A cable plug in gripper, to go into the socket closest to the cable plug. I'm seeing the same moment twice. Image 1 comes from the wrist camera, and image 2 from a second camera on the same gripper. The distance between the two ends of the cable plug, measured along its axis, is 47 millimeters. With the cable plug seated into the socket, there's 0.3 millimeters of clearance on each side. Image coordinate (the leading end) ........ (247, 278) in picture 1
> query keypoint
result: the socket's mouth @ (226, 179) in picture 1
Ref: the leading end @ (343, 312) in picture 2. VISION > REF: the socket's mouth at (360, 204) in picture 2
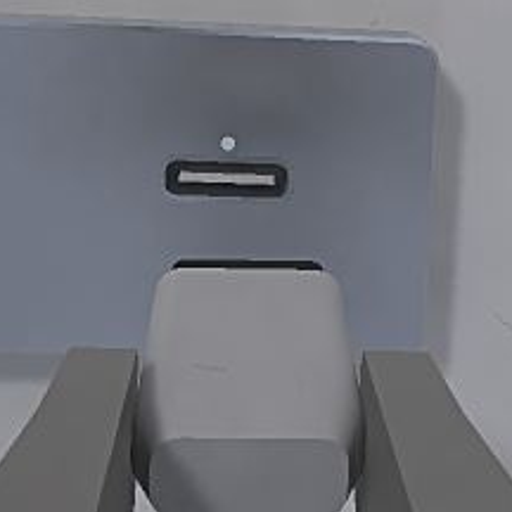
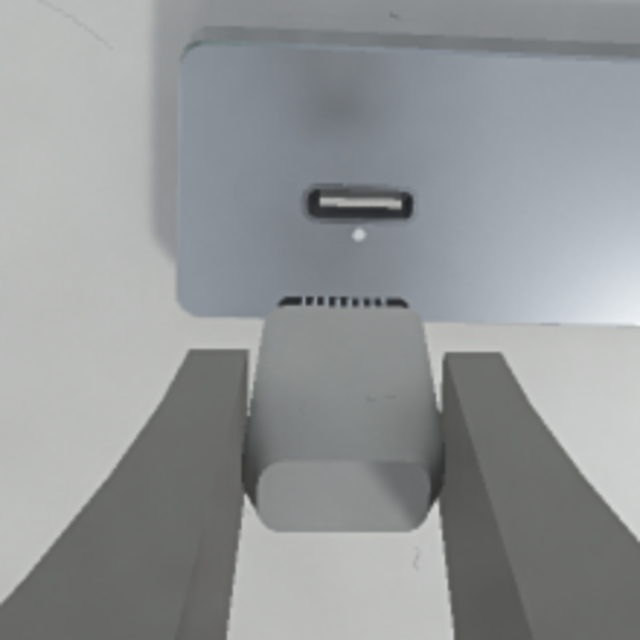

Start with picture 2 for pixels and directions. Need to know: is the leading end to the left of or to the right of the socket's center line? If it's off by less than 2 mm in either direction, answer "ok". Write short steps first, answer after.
Leading end at (343, 312), socket at (360, 204)
Gap along the axis ≈ 45.2 mm
Pushed straight in, it lands at (340, 193)
Its miss has a component of 19.8 px left
Scale that way ≈ 5.9 px/mm
Offset = 19.8 / 5.9 = 3.4 mm
Answer: left

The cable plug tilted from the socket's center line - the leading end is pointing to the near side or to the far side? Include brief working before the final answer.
Leading end at (343, 312)
30 mm back along its center line: (343, 416)
If it were straight, that would be at (346, 436)
The difference has a component of 19.2 px to the near side
At about 8.25 px/mm, that's 19.2 / 8.25 = 2.3 mm
Its rear end leans asin(2.3 / 30) = 4° that way, so its leading end points to the far side
Answer: far side

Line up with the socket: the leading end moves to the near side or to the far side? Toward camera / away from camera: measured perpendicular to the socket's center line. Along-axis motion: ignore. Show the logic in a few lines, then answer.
Picture 2: leading end at (343, 312), socket at (360, 204)
Picture 1: leading end at (247, 278), socket at (226, 179)
Let g be the gap along the axis, d the offset away from picture 2's camera, and s the offset to the right in picture 2
s ≈ -3.4 mm
In picture 2 it looks 14.1 mm out along the axis: 0.36 g + 0.93 d + 0.02 s = 14.1
In picture 1 it looks 11.0 mm out along the axis: 0.21 g - 0.97 d + 0.15 s = 11.0
Solving: g = 44.9 mm, d = -2.1 mm
Answer: far side

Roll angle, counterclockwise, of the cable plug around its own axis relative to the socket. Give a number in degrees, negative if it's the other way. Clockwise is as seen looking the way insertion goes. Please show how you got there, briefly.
Across its leading end, its midline runs from (277, 311) to (408, 313)
Matched to the socket, that would run from (277, 311) to (408, 314)
So it's rolled about 1° counterclockwise
Answer: 1

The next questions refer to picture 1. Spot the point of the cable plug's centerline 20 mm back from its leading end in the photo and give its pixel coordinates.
(248, 348)

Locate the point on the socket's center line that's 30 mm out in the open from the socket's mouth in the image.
(221, 229)

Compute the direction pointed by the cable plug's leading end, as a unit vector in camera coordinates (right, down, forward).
[-0.08, -0.17, 0.98]

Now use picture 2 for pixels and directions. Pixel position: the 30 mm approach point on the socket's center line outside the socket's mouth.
(365, 278)

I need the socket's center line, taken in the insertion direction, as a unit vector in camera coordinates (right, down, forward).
[-0.09, -0.24, 0.97]

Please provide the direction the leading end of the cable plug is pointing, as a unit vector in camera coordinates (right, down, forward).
[-0.08, -0.17, 0.98]

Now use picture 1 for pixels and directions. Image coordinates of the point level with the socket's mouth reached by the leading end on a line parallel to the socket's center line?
(250, 192)

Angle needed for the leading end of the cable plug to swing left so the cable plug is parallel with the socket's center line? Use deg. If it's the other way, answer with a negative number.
-1

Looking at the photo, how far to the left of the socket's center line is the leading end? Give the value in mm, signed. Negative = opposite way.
-3.4
